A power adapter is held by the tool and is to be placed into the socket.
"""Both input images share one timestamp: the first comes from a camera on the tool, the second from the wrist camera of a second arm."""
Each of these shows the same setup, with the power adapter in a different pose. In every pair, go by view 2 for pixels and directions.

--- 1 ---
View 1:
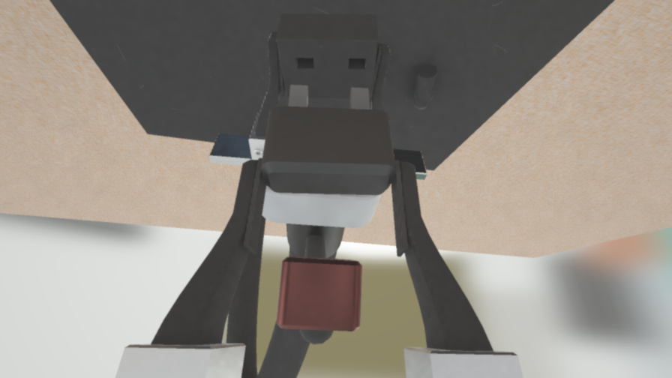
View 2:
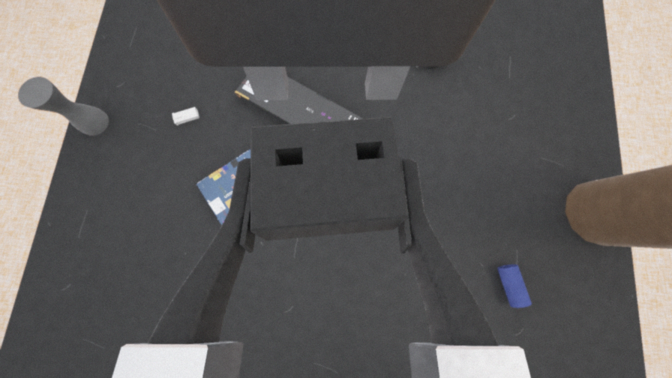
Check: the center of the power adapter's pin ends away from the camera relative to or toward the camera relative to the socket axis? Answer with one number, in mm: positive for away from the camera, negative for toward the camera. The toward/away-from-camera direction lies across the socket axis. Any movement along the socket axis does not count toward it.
4.0
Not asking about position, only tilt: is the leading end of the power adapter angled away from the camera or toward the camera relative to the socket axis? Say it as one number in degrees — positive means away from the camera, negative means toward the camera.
1
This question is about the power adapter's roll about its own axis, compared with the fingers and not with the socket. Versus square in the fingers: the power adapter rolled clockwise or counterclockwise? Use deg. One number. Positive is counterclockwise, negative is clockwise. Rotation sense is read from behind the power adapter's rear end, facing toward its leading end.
-3
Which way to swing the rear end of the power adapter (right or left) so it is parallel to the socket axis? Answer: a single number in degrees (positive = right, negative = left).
-1
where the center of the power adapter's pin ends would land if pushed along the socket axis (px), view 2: (328, 140)

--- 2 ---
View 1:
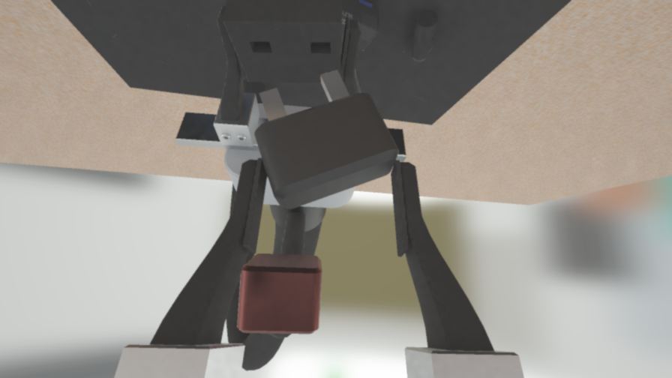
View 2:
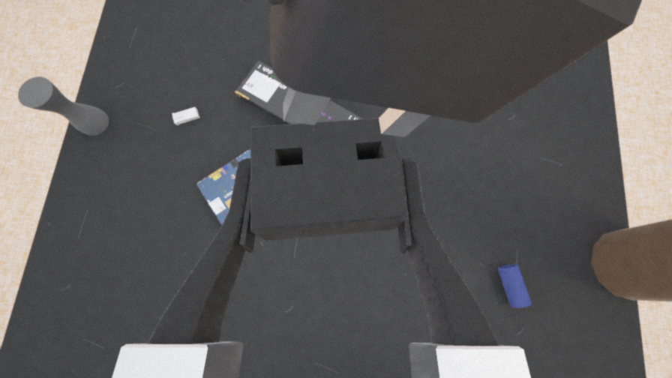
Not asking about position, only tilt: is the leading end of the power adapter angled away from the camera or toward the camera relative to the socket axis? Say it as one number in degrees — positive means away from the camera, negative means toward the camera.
-3
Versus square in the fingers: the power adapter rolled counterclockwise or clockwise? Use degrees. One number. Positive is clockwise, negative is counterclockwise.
0
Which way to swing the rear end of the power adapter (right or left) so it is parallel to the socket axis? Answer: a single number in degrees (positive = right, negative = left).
-21
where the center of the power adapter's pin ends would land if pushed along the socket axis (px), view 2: (344, 154)

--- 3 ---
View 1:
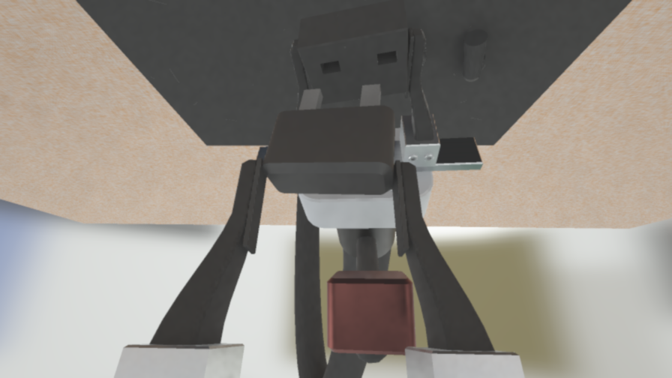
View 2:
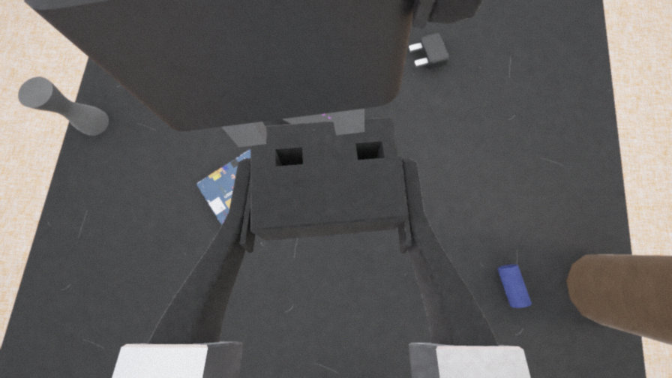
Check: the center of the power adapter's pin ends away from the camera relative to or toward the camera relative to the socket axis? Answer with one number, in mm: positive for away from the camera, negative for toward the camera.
-0.2
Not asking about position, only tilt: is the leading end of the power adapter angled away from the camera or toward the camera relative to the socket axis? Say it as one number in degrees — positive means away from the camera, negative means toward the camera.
-3
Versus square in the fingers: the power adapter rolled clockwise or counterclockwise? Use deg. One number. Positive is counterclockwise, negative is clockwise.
12
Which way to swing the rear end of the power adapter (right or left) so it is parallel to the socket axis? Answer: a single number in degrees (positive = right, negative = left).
6
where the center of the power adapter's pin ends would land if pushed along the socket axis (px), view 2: (306, 156)
